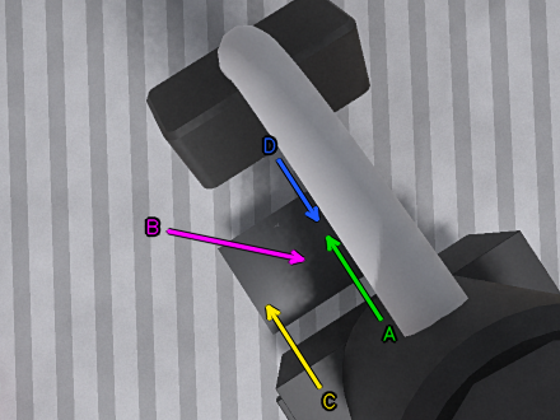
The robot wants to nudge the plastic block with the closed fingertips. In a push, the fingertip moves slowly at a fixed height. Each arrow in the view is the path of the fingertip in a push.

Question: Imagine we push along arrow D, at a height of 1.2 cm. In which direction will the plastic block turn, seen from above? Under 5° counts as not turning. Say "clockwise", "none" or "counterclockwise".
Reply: clockwise
